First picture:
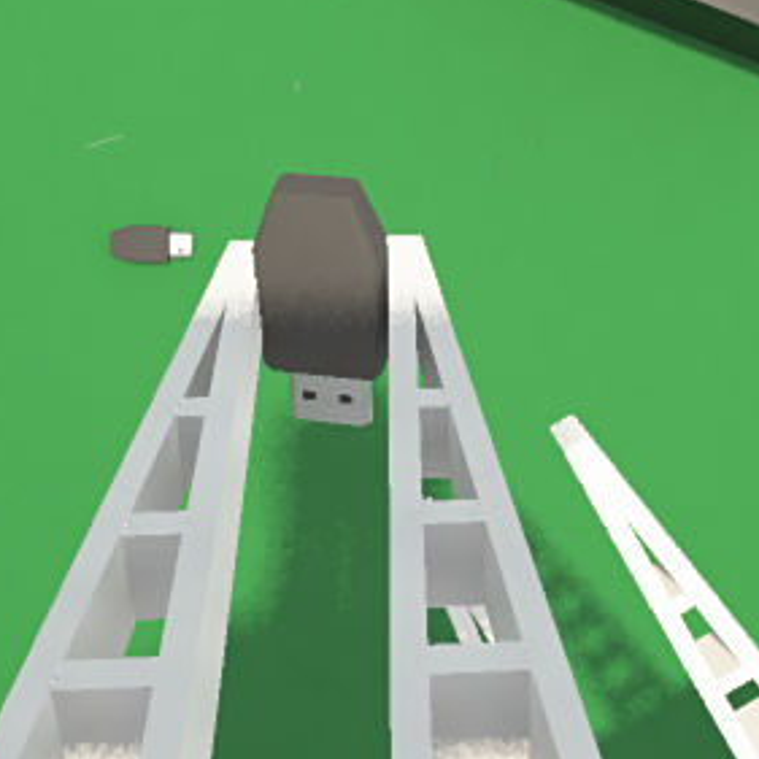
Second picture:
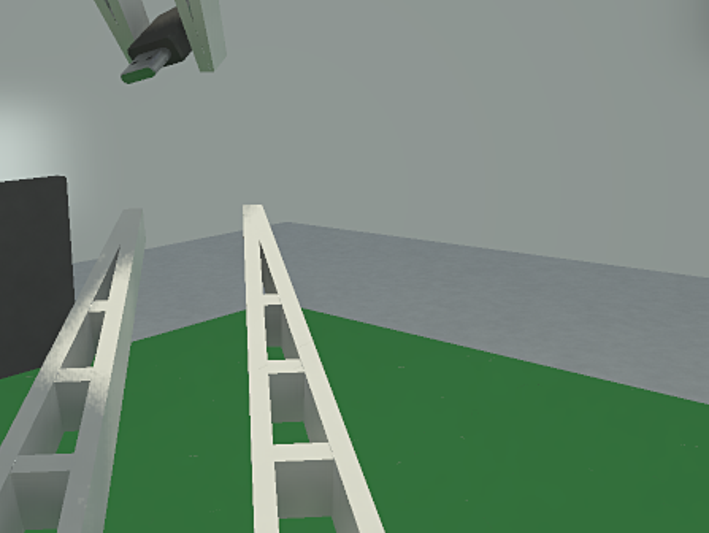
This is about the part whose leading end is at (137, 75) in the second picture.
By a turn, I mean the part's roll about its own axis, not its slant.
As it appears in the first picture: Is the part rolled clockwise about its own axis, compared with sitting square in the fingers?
Yes

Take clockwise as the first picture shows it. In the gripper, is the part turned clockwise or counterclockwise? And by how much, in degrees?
Clockwise, 13°
